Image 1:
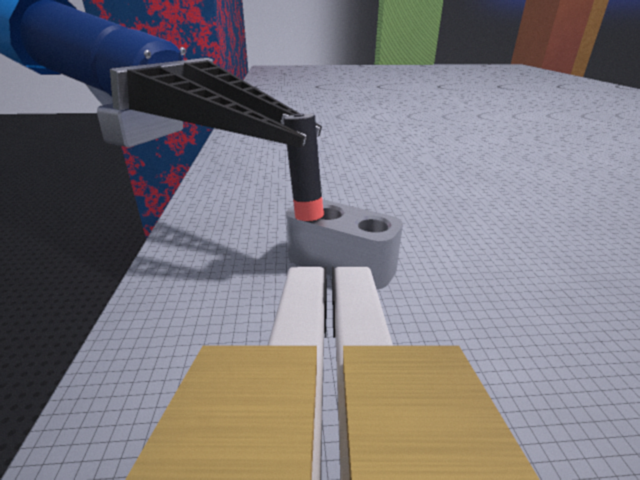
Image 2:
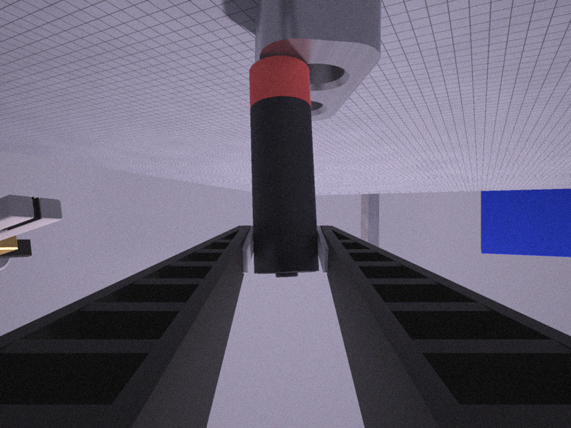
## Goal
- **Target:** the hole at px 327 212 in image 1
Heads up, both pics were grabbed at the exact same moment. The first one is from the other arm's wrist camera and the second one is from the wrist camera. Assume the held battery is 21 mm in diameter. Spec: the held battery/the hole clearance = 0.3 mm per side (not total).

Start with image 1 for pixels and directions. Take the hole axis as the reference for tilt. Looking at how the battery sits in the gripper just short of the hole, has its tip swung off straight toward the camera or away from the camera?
Its tip has swung 5° toward the camera.
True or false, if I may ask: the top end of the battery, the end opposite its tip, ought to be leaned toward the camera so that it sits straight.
True
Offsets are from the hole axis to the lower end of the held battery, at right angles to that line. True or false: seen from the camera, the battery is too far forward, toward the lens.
True
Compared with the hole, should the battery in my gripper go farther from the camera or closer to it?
It should go farther from the camera.
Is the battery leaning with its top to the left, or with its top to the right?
Top to the left
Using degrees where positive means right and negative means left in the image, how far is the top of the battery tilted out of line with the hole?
-5°
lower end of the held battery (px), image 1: [309, 215]
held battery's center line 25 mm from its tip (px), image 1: [305, 182]
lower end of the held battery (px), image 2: [279, 71]
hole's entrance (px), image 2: [315, 78]
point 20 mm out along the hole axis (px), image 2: [314, 131]
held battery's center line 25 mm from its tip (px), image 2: [281, 139]
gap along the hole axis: 0.14 cm
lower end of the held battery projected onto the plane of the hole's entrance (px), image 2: [279, 67]
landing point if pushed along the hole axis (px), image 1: [309, 217]
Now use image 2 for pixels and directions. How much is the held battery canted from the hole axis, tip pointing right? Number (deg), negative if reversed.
-3
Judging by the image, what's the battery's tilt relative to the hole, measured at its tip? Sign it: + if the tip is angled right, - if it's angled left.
-3°
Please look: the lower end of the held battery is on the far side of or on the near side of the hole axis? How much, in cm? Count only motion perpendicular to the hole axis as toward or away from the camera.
0.93 cm to the near side
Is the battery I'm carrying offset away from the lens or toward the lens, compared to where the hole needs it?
It's offset toward the lens.
